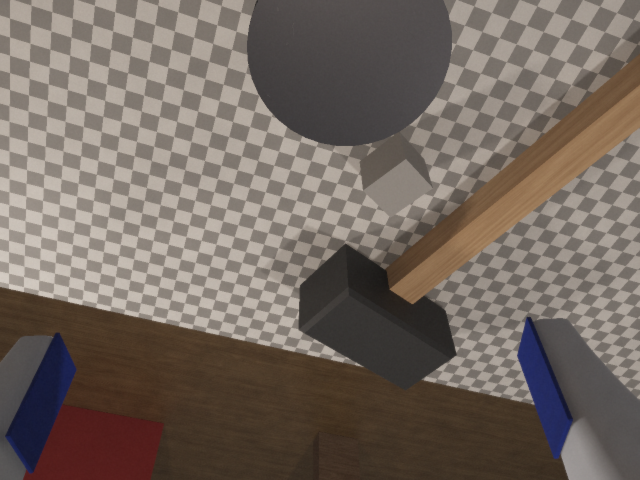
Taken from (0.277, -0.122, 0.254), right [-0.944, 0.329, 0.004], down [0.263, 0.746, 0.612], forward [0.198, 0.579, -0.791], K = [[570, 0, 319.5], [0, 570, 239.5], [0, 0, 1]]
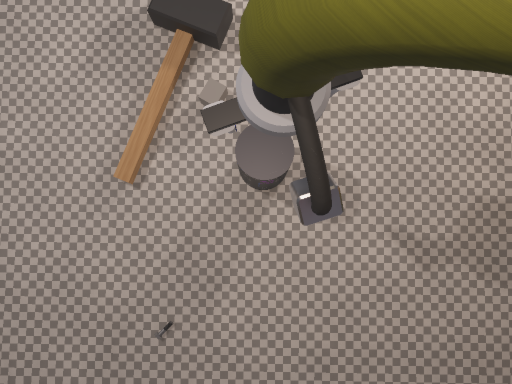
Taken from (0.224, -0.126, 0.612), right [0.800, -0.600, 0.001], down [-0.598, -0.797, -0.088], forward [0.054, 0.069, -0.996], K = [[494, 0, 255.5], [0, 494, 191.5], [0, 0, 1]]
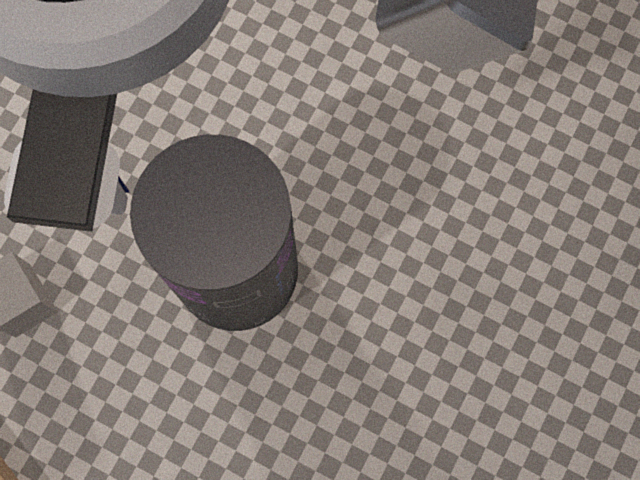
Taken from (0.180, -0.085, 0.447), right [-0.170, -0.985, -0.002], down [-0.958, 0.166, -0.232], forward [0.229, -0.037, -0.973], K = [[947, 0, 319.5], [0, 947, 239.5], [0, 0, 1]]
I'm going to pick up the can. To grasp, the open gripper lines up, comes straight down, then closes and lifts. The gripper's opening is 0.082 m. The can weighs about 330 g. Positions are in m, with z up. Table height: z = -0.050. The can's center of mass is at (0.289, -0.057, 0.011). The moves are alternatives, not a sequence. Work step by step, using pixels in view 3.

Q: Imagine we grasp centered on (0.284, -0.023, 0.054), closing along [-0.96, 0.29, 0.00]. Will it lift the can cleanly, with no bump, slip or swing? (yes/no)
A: Open fingertips: (121, 341) and (153, 154)
Their height above the table: 0.104 m
Way in: clear.
The fingers overlap it by 0.018 m from their tips.
They meet a corner or a slope.
That's too steep for friction to hold.
Answer: no

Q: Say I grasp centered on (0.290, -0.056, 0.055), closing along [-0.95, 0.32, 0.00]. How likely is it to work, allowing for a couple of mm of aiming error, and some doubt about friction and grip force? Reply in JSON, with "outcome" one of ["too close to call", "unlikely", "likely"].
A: Open fingertips: (194, 310) and (228, 127)
Their height above the table: 0.105 m
Way in: clear.
The fingers overlap it by 0.017 m from their tips.
Width at the pads: 0.065 m
Once gripped, the pads press on it head-on.
Weight: about 330 g
Center of mass: (225, 244), 0.002 m horizontally from the middle of where it's gripped
The pads can hold that.
Answer: {"outcome": "likely"}

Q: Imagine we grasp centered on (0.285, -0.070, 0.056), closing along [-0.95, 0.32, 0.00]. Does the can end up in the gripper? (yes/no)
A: Open fingertips: (230, 318) and (263, 133)
Their height above the table: 0.106 m
Way in: clear.
The fingers overlap it by 0.016 m from their tips.
Width at the pads: 0.062 m
Once gripped, the pads press on it about 15° from head-on.
Weight: about 330 g
Center of mass: (225, 244), 0.014 m horizontally from the middle of where it's gripped
The pads can hold that.
Answer: yes
